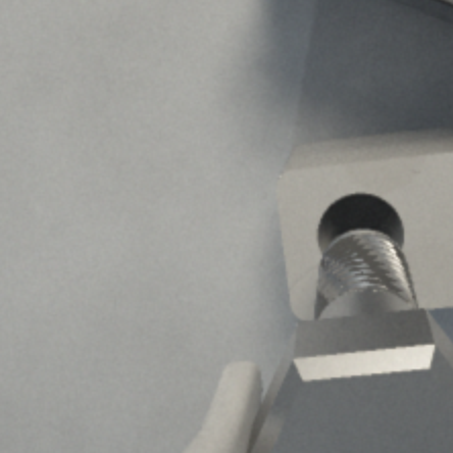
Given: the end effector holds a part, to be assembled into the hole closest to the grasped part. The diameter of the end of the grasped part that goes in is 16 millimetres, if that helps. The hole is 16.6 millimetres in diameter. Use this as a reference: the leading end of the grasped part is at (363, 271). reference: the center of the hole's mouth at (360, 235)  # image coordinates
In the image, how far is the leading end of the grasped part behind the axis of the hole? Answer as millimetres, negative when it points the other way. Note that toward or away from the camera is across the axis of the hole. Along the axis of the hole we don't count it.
2.9
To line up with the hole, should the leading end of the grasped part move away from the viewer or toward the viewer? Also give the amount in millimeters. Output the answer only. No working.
2.9 mm toward
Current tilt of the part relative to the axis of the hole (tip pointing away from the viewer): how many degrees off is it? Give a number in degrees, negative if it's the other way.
-3
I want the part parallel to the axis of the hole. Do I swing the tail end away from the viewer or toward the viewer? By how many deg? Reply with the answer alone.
3° toward
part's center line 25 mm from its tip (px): (367, 335)
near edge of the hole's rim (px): (358, 193)
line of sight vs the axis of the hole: 16°
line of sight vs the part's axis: 21°
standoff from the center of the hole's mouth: 12.0 mm
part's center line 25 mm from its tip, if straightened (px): (366, 327)
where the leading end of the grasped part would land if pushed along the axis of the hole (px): (362, 250)
